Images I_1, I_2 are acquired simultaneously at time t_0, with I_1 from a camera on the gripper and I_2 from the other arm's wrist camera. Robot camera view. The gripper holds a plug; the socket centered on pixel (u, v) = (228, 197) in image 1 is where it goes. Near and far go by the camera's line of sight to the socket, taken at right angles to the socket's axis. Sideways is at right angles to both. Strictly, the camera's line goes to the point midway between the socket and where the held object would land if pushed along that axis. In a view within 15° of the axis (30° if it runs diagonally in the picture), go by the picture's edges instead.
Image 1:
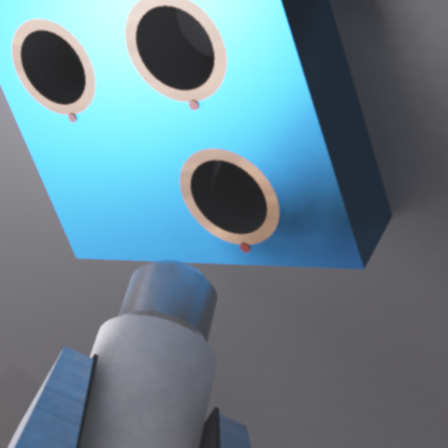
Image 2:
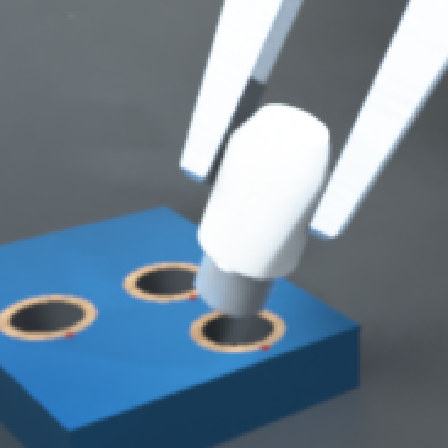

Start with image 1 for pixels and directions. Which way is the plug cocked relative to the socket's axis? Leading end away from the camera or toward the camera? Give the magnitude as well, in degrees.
Toward, 3.4°
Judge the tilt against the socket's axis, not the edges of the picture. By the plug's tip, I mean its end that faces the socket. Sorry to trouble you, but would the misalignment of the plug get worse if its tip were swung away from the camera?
No
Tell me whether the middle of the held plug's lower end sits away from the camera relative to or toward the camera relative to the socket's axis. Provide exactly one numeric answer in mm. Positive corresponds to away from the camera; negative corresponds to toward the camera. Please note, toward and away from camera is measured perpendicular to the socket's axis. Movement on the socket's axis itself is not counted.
10.9
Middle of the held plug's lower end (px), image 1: (177, 278)
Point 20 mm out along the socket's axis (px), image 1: (171, 263)
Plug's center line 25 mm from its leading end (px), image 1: (139, 414)
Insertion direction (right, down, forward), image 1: [0.48, -0.41, 0.78]
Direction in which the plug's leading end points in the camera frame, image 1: [0.20, -0.65, 0.74]
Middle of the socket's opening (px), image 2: (238, 329)
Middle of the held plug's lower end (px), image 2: (229, 300)
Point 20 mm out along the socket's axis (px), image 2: (234, 246)
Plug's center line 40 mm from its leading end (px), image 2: (289, 137)
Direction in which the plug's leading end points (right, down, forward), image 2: [-0.40, 0.77, 0.49]
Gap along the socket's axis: 12.8 mm
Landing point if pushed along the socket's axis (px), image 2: (232, 354)
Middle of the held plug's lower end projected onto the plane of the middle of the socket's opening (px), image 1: (211, 237)
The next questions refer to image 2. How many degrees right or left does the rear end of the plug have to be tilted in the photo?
18.2° left.
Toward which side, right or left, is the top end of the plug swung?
right
